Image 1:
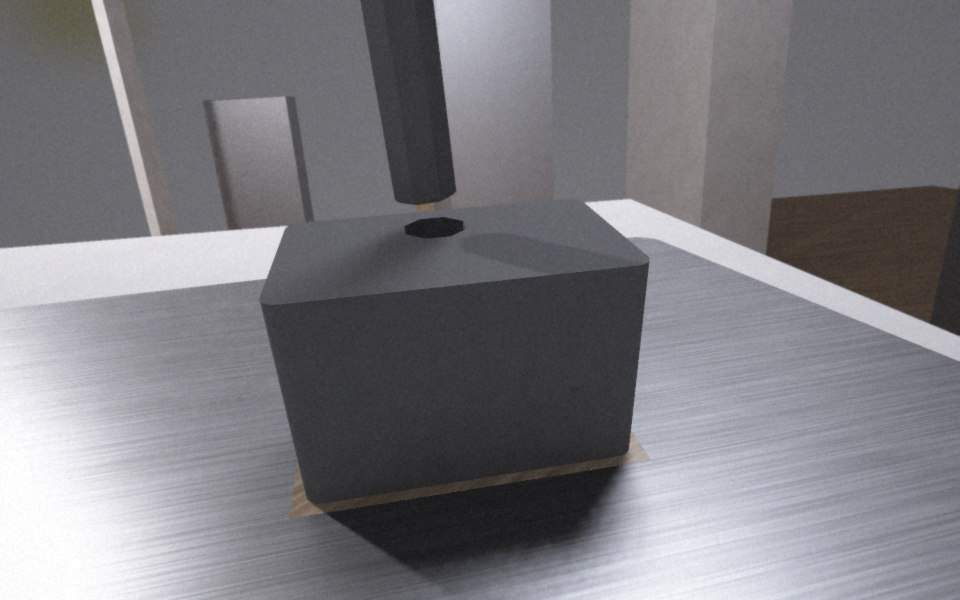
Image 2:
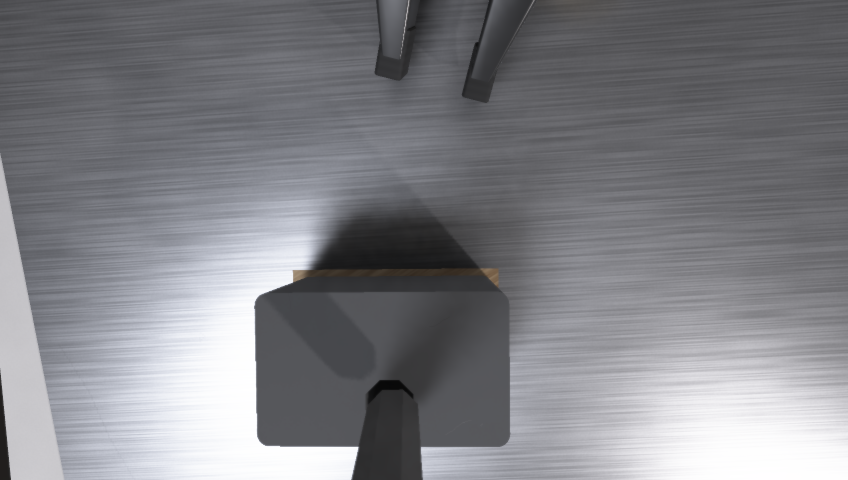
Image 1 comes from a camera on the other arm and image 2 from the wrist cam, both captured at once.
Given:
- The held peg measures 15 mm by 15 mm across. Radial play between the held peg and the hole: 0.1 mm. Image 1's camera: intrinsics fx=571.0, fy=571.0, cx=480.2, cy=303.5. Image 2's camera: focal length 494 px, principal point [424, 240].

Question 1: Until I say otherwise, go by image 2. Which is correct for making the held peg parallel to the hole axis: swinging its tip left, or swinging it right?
Right

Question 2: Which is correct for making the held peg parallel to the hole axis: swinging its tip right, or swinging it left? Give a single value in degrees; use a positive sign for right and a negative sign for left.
4

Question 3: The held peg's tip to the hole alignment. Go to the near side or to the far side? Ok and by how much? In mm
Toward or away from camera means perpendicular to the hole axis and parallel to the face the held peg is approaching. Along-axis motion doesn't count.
0.6 mm to the far side
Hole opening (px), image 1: [435, 227]
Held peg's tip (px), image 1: [425, 195]
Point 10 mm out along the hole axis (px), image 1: [432, 188]
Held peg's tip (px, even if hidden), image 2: [393, 413]
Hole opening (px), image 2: [389, 403]
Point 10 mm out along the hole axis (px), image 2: [386, 415]
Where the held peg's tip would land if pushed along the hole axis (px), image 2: [395, 403]
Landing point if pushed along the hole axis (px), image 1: [427, 228]
